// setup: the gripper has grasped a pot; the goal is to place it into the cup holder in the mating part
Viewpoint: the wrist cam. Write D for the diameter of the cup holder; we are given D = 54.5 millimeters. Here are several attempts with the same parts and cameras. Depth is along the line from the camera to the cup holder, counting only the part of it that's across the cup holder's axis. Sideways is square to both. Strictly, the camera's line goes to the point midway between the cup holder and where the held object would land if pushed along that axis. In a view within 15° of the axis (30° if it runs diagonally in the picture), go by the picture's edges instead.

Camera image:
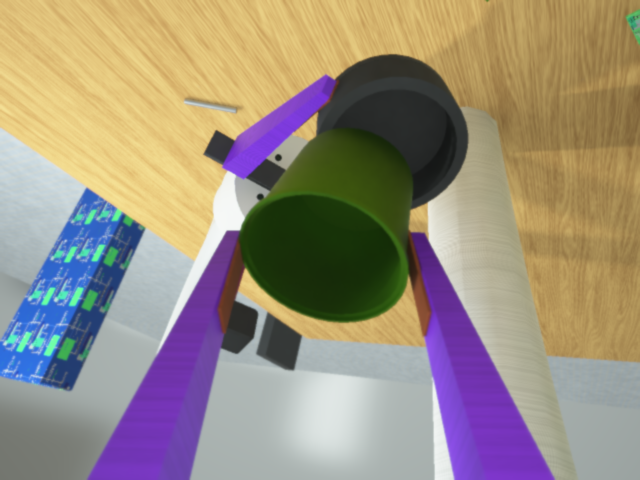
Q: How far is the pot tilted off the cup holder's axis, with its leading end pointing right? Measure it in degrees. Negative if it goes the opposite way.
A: 14

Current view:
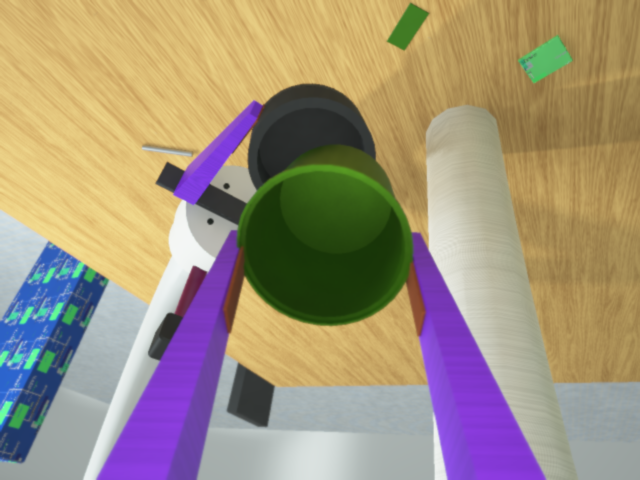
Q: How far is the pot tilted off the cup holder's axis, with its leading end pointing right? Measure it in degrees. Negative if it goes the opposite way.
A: 9

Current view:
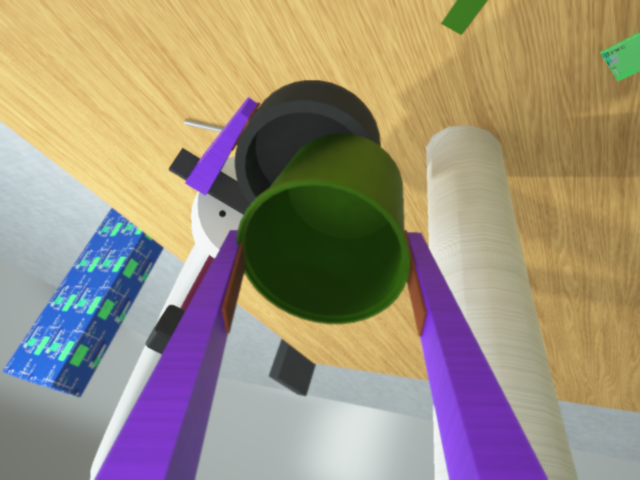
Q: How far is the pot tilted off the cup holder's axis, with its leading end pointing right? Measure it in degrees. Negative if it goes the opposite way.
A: 5

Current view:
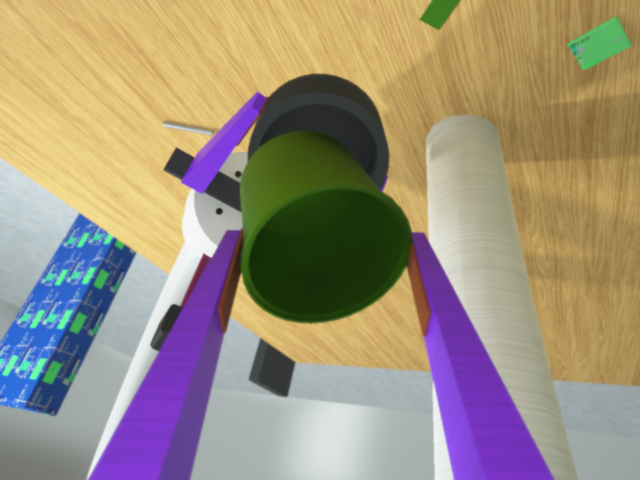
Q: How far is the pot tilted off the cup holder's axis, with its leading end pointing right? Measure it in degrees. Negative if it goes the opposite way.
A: -14

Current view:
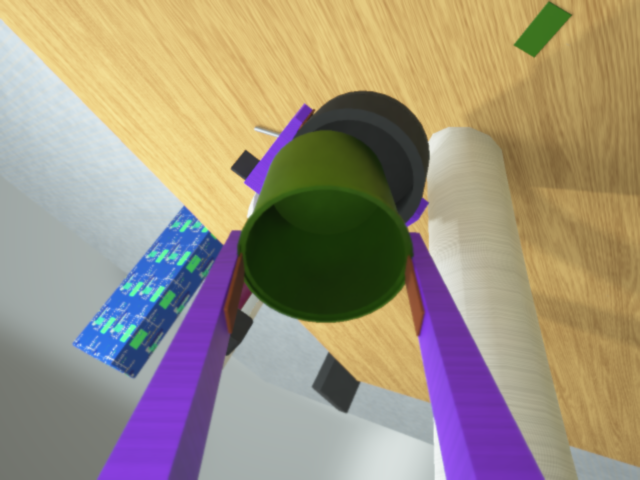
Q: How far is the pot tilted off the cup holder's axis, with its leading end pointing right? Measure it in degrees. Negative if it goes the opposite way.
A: -15

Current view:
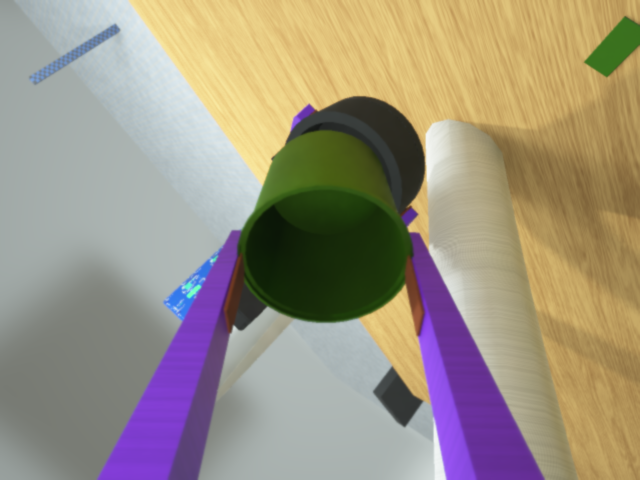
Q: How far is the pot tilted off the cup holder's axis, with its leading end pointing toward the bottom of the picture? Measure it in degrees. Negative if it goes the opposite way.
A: -23
